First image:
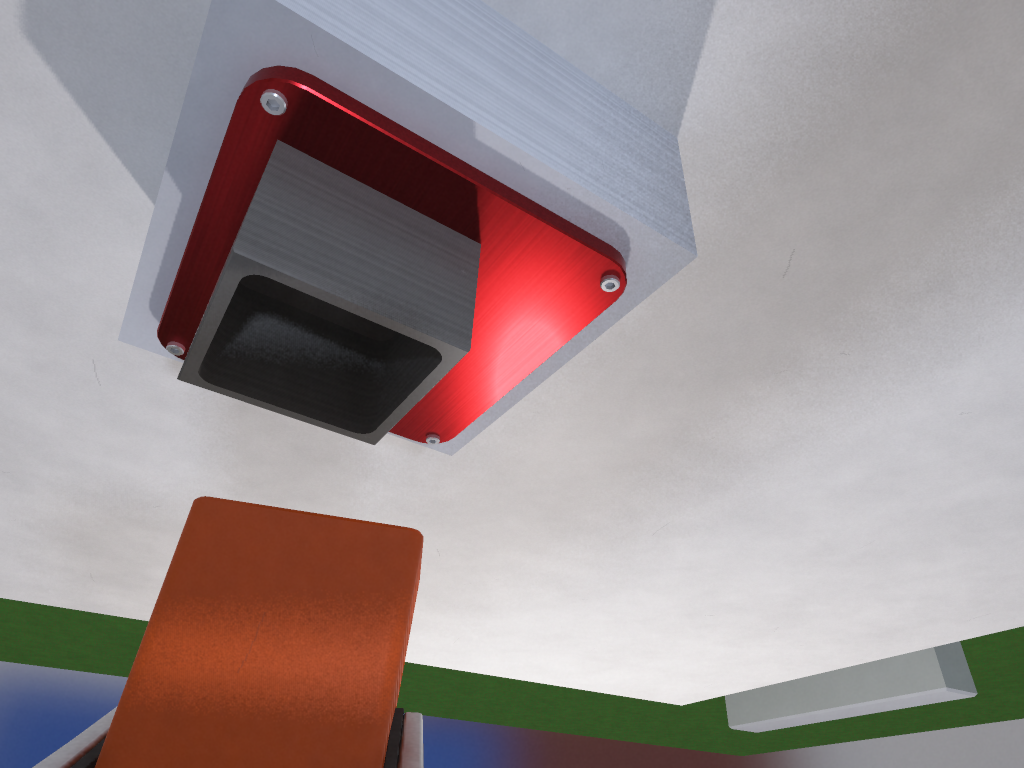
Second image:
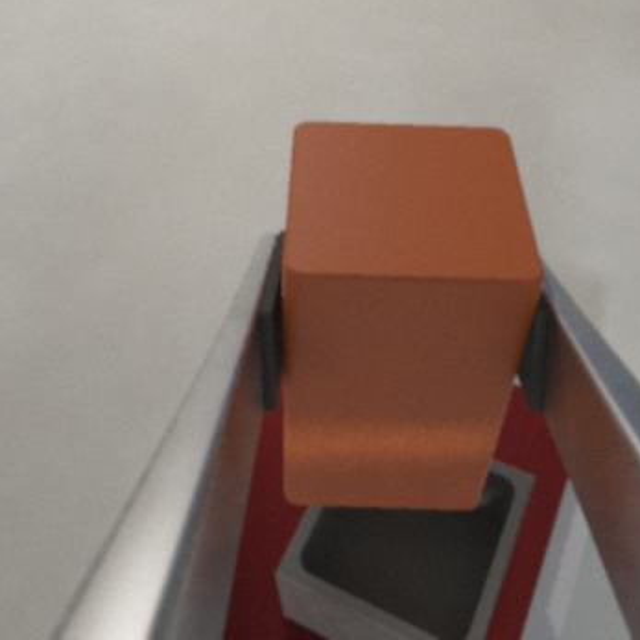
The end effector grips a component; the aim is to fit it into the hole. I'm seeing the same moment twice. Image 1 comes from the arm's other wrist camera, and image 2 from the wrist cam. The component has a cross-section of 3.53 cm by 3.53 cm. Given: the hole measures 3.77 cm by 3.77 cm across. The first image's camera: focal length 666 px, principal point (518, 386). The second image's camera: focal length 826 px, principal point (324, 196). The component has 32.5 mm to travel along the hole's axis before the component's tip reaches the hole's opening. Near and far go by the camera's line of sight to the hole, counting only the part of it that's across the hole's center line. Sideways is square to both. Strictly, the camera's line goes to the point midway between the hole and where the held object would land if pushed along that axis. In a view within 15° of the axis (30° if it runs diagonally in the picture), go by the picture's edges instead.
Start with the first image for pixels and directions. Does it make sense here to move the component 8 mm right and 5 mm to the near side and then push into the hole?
No. That move goes the wrong way. Swing the component's back end 2 degrees right and 7 degrees to the near side, pivoting on its tip. Twist it 25 degrees clockwise, as seen from its back end. Shift the component 8 mm left and 5 mm to the near side. Then slide it straight in.
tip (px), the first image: (321, 542)
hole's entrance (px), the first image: (317, 366)
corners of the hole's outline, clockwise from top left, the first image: (245, 268), (449, 353), (368, 437), (194, 378)
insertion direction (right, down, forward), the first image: [0.04, -0.81, 0.58]
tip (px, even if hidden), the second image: (379, 423)
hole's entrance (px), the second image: (409, 523)
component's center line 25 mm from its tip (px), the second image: (389, 341)
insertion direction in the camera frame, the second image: [0.03, 0.68, 0.74]
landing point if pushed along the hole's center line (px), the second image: (376, 493)
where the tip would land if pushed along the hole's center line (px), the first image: (355, 390)

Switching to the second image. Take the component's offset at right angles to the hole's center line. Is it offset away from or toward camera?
Away

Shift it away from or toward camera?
Toward

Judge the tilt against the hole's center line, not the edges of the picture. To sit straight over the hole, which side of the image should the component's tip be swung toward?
Right

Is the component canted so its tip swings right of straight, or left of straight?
Left
